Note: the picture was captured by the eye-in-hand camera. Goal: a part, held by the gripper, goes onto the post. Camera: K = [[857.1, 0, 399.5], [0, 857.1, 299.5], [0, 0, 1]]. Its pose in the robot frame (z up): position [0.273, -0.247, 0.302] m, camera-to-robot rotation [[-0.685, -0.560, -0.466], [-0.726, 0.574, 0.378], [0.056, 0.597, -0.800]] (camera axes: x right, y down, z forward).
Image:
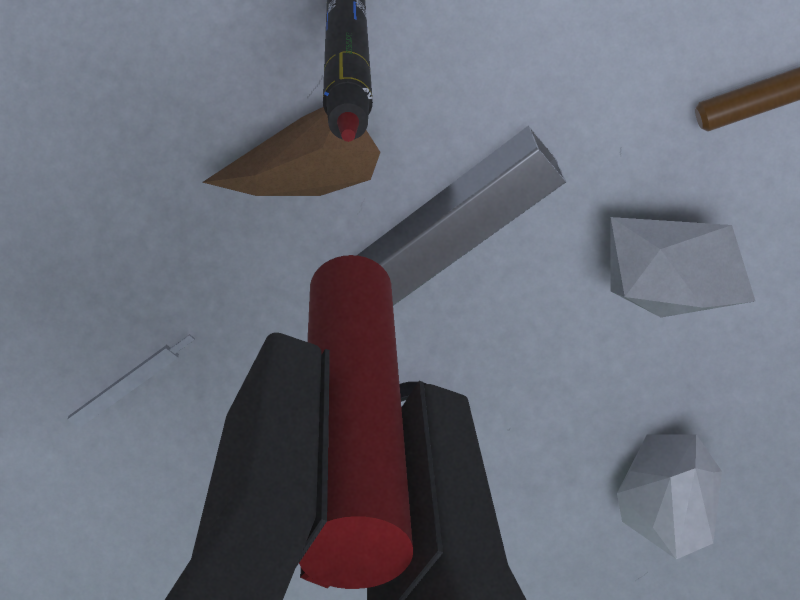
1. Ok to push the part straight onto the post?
Yes. It's lined up and straight, so slide it straight on.
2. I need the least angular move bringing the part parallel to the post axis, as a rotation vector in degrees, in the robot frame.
[0, 0, 0]
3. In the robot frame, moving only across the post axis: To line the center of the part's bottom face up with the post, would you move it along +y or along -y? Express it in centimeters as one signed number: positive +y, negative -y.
0.0
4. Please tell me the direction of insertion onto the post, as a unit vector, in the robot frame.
[0.00, 0.00, -1.00]
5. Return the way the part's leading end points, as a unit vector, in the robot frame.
[0.00, 0.00, -1.00]
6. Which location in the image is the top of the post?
(348, 135)
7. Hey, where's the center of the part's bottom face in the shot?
(350, 288)
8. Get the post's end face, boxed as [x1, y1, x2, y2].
[341, 129, 355, 141]
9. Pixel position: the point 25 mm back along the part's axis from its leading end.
(352, 381)
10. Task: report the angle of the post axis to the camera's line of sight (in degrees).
25.8
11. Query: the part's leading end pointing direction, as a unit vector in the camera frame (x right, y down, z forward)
[-0.06, -0.60, 0.80]
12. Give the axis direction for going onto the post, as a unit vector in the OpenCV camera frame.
[-0.06, -0.60, 0.80]
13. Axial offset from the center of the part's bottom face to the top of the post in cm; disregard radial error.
6.2 cm
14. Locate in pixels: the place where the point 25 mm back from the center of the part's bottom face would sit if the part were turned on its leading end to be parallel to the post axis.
(352, 381)
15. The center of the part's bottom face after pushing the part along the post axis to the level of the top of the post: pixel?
(348, 135)
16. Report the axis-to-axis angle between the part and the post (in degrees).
0.0
